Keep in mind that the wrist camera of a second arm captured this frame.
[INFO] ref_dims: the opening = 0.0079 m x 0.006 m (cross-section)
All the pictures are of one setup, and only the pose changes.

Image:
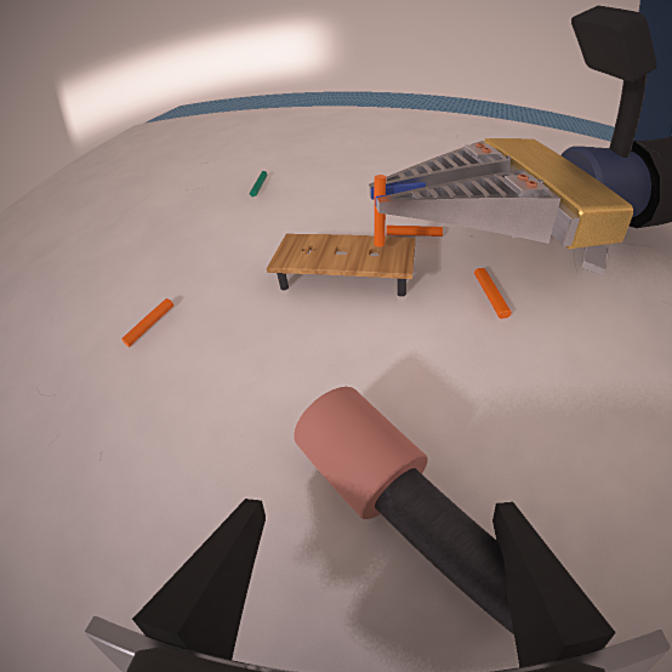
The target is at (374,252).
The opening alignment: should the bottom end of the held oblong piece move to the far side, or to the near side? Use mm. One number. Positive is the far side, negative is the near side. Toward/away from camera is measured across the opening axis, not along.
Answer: 0.4
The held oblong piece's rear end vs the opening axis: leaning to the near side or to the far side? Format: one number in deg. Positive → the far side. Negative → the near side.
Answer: 8

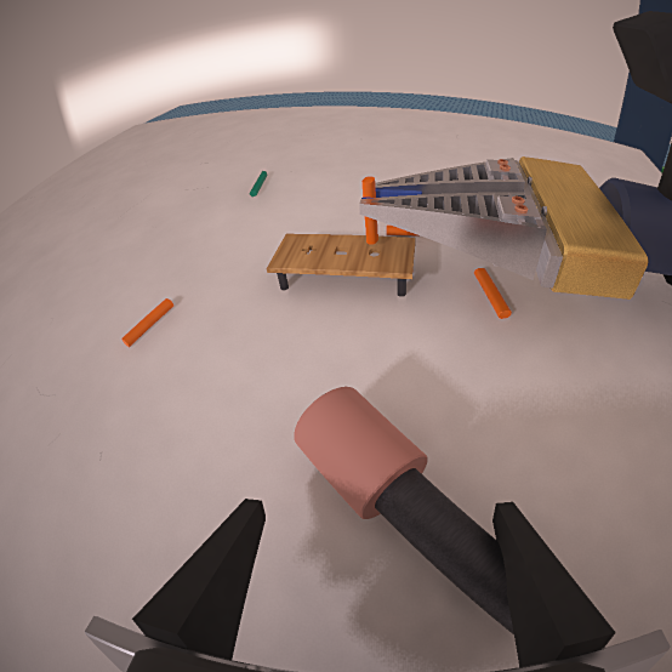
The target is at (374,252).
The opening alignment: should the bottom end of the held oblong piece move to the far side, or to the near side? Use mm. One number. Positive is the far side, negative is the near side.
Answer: -3.9
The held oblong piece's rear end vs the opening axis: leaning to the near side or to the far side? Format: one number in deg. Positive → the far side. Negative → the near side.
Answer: -2

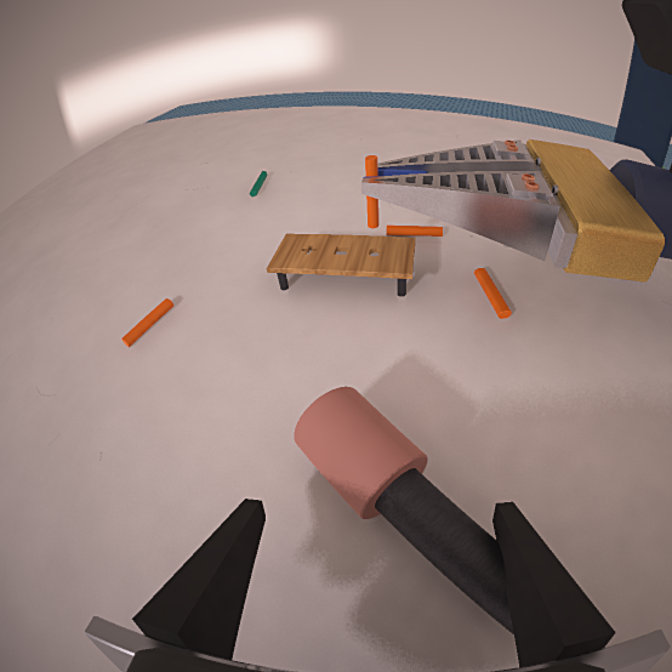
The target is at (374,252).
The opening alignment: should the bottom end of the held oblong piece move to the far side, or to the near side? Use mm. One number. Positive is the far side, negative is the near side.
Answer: 0.0
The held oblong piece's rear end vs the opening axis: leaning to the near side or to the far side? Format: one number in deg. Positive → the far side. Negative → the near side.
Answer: 0

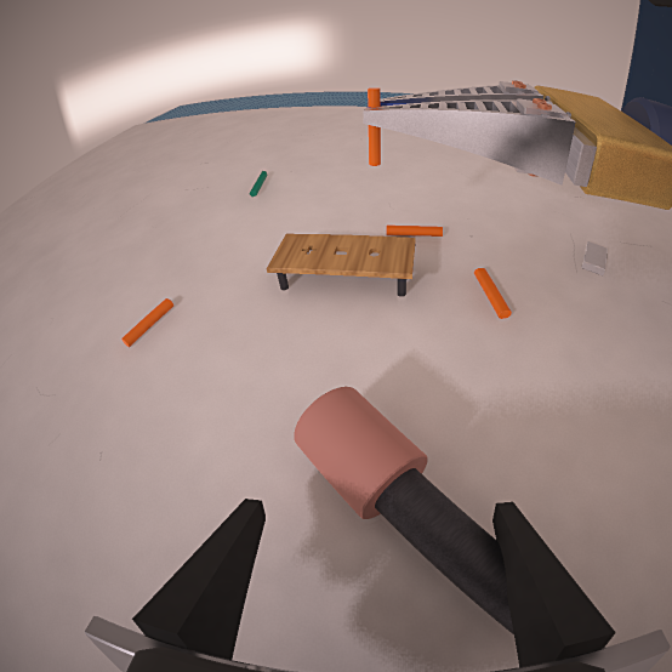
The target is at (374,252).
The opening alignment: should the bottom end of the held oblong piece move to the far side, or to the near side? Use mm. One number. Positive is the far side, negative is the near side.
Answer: -3.6
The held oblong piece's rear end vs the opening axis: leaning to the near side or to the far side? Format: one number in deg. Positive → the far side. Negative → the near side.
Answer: 5

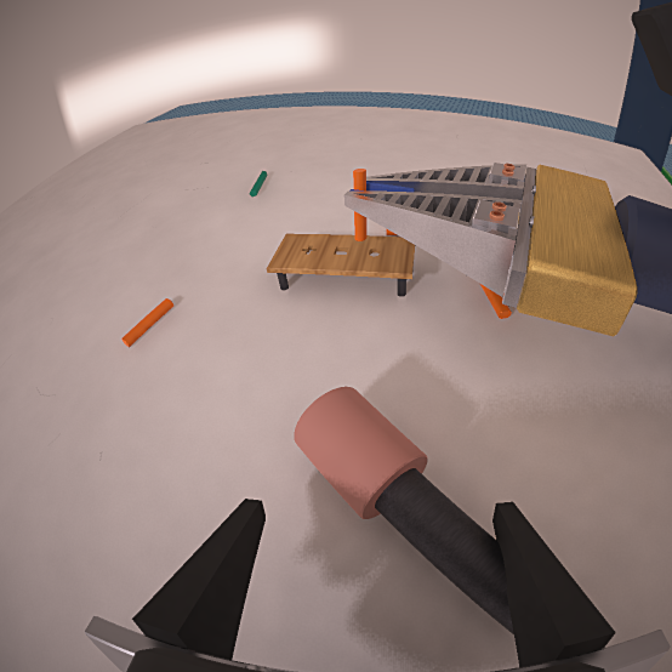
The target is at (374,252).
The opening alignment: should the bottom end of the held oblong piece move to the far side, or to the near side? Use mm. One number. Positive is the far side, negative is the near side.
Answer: 0.4
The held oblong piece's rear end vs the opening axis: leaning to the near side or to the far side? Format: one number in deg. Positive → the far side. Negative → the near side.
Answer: 8

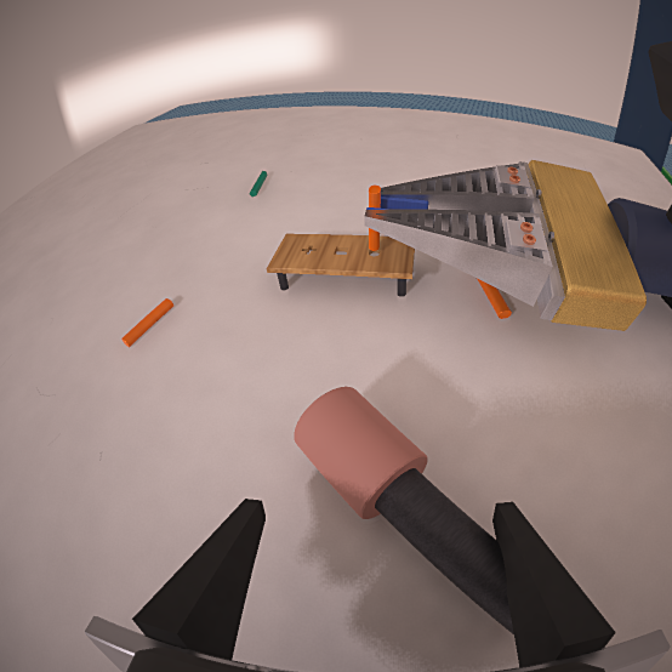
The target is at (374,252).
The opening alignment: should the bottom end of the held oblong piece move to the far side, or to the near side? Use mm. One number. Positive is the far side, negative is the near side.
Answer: 0.0
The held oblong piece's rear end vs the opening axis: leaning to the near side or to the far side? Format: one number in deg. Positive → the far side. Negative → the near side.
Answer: -10

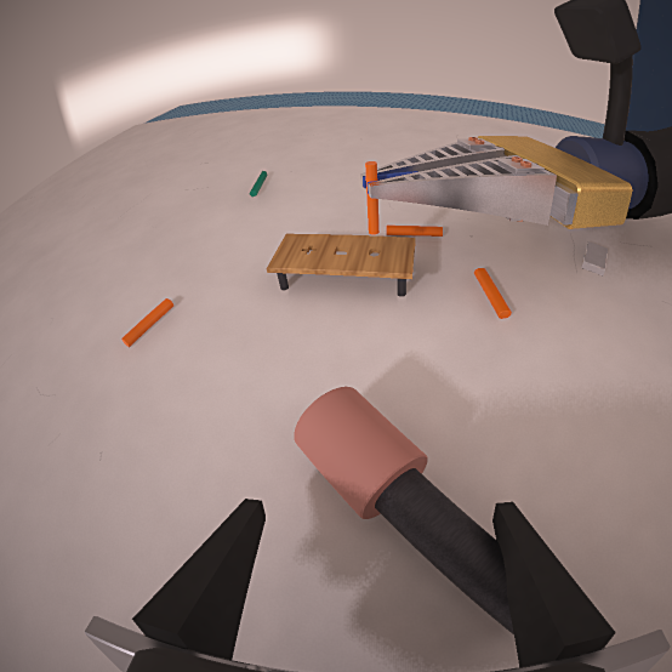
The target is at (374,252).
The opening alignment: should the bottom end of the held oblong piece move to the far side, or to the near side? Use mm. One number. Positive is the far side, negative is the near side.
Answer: 0.1
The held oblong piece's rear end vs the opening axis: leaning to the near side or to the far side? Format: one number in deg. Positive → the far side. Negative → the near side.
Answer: 6

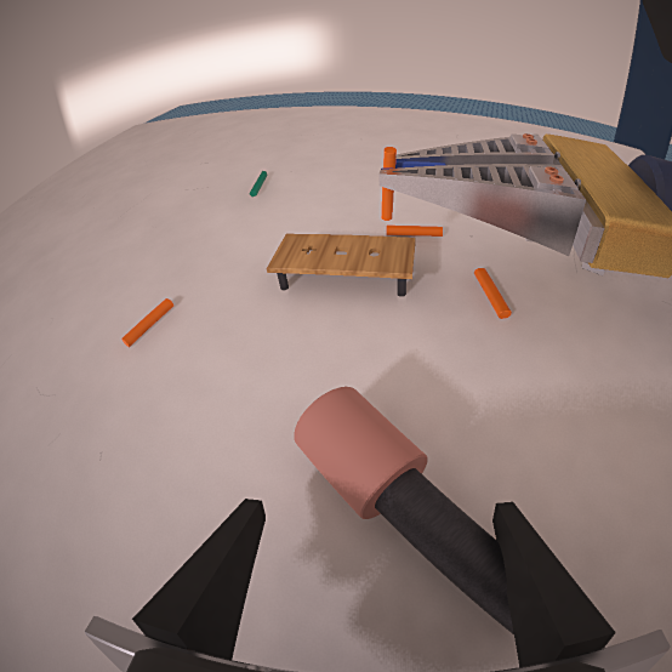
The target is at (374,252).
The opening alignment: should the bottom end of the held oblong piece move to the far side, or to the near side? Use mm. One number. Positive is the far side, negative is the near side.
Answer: 1.8
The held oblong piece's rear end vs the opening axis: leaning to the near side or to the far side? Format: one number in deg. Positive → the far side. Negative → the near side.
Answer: -5
